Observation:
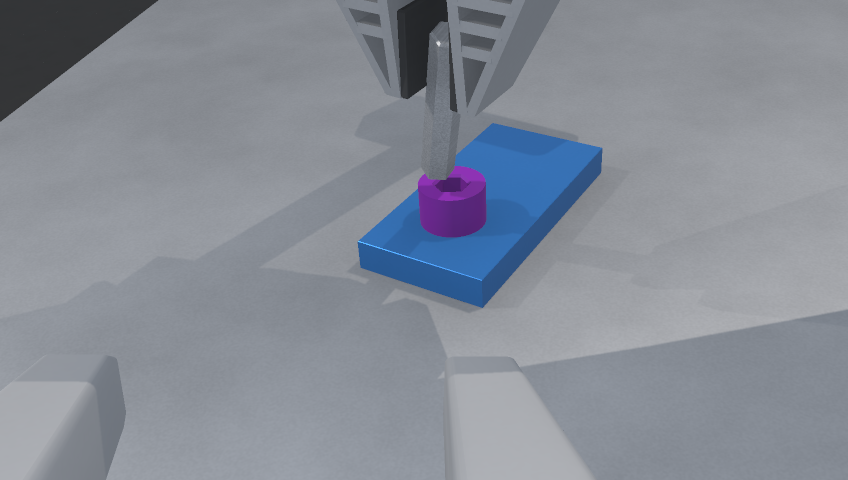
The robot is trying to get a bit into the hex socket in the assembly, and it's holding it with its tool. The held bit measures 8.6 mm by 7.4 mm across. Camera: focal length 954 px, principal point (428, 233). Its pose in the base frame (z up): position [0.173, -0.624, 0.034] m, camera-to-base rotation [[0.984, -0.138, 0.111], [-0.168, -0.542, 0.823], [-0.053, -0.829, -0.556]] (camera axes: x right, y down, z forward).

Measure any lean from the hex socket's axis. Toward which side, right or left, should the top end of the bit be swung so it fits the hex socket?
left

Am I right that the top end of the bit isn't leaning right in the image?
No

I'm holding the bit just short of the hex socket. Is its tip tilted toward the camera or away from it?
Away from the camera.

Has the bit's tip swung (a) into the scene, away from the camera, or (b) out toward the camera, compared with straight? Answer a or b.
a

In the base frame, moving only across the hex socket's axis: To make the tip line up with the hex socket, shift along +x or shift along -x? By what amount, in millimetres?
4 mm +x

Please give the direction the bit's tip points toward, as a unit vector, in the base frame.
[-0.03, 0.41, -0.91]

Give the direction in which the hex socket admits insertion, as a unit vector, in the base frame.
[0.00, 0.00, -1.00]

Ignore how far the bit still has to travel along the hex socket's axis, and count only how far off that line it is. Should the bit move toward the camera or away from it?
away

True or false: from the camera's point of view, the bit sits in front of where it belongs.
True

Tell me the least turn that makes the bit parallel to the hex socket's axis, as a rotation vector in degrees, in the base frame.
[-24, -2, 0]

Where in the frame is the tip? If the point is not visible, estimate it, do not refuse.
(437, 169)

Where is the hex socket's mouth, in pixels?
(451, 182)

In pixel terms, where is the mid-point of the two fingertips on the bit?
(449, 90)

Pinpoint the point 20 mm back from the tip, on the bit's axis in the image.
(442, 119)

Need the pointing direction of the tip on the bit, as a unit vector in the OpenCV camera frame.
[-0.05, 0.54, 0.84]

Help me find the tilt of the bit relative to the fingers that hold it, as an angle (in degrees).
23.4

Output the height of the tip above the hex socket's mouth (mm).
6

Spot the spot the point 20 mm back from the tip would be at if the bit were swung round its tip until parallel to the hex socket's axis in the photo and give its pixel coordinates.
(433, 98)

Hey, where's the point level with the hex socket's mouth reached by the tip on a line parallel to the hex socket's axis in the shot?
(438, 188)

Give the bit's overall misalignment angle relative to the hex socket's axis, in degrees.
24.4
